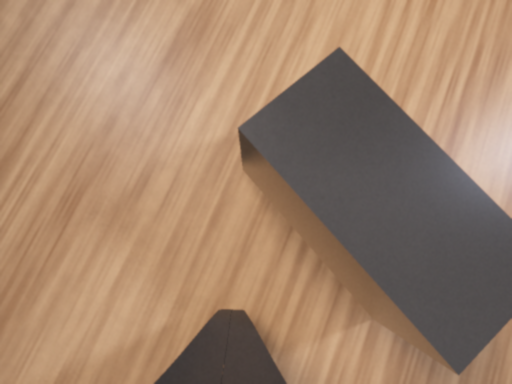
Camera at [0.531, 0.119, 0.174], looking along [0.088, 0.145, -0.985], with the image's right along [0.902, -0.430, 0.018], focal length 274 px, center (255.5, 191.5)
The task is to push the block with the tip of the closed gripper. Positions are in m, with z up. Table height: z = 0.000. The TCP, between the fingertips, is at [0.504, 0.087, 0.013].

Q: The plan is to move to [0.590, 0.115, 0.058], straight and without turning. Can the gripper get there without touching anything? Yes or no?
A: No

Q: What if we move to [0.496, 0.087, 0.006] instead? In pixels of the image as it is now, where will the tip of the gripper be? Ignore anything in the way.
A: [220, 315]

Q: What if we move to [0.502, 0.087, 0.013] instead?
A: [228, 313]
